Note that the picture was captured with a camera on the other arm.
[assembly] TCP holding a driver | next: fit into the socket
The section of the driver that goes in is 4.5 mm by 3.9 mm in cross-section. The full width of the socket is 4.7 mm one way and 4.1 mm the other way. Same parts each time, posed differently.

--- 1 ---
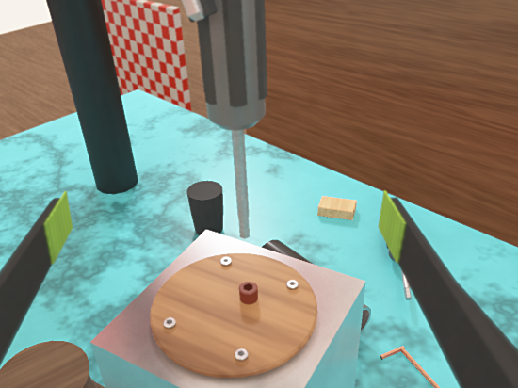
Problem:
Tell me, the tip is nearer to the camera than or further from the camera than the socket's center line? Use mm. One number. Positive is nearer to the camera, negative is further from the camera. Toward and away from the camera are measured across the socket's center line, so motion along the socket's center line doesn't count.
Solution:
0

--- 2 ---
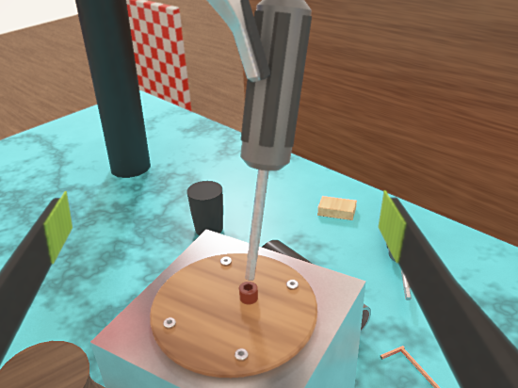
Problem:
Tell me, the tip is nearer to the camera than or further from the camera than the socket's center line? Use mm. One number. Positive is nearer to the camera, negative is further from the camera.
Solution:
-2

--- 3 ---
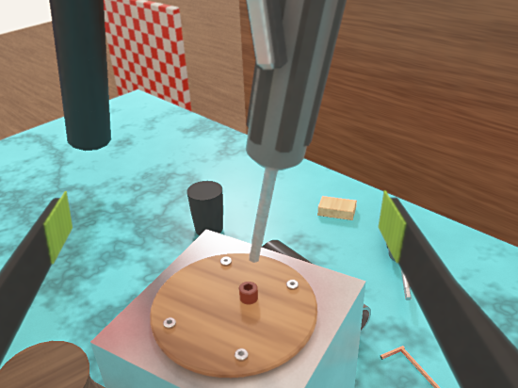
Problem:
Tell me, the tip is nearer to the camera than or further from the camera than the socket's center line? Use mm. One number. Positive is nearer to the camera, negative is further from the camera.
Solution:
4

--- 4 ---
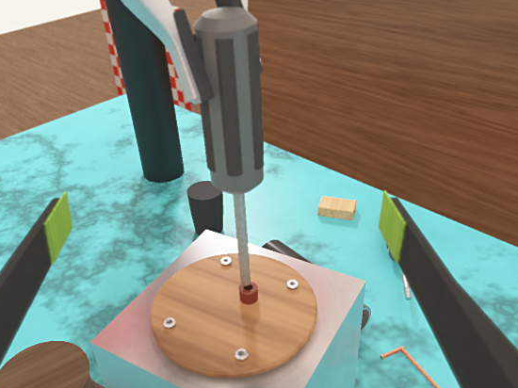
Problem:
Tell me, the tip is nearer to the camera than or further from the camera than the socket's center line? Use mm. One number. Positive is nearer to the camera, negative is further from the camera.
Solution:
-1

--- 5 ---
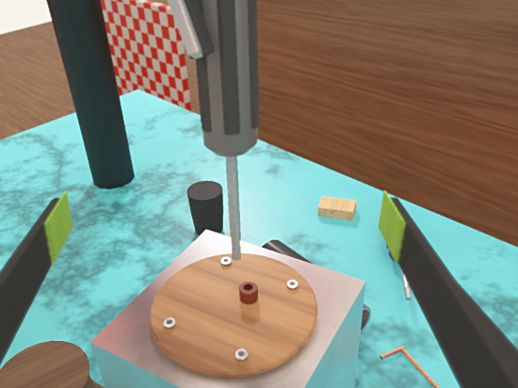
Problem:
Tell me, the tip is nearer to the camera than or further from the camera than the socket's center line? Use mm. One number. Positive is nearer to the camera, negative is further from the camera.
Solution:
-3

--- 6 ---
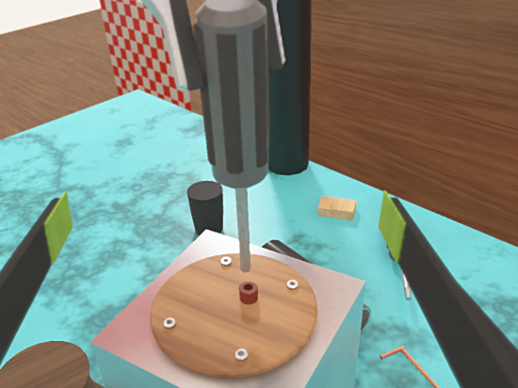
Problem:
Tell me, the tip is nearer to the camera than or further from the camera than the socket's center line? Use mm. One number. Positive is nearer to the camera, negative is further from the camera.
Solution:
-1

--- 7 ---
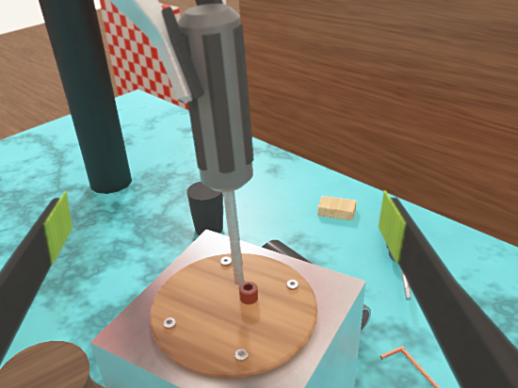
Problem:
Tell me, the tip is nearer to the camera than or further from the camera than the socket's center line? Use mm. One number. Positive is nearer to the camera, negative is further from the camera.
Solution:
0

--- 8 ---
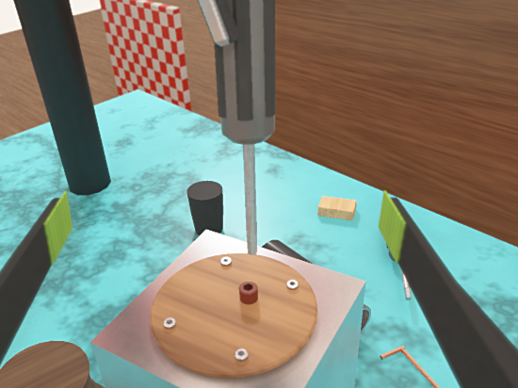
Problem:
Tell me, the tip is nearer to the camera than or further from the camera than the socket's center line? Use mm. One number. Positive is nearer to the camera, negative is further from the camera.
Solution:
-3
